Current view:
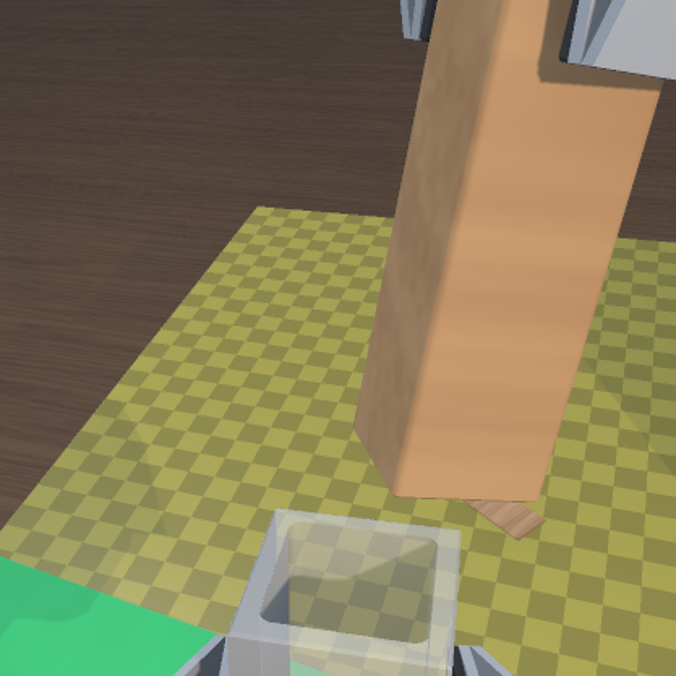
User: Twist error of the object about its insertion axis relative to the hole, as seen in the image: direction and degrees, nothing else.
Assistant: counterclockwise 23°
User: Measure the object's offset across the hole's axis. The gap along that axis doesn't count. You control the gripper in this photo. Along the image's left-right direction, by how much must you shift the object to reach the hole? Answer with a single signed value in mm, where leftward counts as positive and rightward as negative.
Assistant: +9.8 mm
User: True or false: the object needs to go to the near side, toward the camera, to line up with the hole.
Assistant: True
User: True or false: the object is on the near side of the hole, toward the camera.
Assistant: False
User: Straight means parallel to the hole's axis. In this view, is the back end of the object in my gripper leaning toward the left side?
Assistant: No
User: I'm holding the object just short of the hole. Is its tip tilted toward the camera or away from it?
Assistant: Toward the camera.
